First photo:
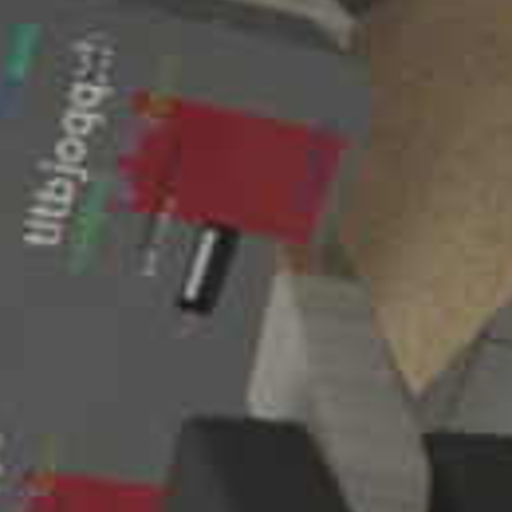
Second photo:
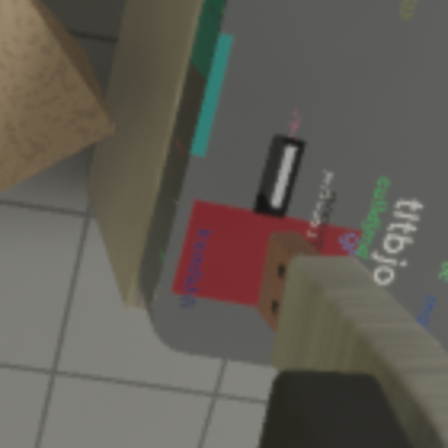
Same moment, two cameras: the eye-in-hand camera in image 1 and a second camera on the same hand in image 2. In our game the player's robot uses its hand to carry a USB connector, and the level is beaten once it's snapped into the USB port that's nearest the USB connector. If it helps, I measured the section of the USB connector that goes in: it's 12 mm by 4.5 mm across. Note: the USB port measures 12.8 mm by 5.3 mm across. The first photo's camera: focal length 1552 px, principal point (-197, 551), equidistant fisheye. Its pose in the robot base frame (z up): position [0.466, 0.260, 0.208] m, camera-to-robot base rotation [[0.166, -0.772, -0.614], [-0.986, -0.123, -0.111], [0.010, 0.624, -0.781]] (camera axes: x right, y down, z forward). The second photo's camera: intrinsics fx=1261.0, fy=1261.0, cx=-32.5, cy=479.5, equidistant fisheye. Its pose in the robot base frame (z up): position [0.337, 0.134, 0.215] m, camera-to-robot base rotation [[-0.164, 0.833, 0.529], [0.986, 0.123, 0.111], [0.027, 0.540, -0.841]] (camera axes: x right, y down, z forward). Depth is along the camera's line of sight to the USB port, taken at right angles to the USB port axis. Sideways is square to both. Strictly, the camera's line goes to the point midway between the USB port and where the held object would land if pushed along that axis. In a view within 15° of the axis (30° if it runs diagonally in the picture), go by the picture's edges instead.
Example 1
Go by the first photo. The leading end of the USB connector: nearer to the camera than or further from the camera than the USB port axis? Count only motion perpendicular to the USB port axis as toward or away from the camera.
Nearer

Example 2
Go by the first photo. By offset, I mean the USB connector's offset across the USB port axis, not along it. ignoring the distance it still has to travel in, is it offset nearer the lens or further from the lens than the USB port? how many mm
nearer the lens, 4.1 mm

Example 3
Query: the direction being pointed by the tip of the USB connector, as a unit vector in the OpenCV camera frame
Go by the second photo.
[-0.16, -0.55, 0.82]

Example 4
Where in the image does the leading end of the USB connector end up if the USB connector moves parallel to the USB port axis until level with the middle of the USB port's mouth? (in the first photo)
(248, 216)

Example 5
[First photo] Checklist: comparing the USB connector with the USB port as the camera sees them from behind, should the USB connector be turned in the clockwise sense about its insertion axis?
Yes

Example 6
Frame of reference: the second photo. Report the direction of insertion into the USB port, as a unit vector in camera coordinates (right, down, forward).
[-0.03, -0.54, 0.84]

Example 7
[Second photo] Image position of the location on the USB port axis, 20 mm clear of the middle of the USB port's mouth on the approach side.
(315, 226)

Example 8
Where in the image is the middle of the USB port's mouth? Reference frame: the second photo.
(279, 177)

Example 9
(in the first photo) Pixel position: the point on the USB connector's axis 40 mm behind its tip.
(347, 490)

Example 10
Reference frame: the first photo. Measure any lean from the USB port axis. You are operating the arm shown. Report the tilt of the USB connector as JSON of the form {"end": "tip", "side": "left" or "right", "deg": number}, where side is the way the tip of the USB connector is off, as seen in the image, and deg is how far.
{"end": "tip", "side": "right", "deg": 6}

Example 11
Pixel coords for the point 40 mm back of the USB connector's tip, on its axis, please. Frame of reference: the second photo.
(405, 422)

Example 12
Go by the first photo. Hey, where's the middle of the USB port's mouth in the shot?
(208, 269)

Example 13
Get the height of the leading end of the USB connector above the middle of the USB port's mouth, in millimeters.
18.3 mm

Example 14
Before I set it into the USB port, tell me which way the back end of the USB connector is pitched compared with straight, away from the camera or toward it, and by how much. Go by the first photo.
Toward the camera by 5°

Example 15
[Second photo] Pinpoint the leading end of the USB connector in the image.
(277, 271)

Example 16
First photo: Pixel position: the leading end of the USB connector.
(288, 289)

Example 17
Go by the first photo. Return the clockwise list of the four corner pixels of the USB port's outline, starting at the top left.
(203, 220), (242, 228), (212, 316), (174, 309)

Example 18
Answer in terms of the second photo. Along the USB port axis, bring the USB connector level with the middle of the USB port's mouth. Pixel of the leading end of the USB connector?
(248, 223)

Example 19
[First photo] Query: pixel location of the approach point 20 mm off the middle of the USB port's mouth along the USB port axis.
(247, 352)

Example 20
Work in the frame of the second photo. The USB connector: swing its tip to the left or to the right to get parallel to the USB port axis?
Right
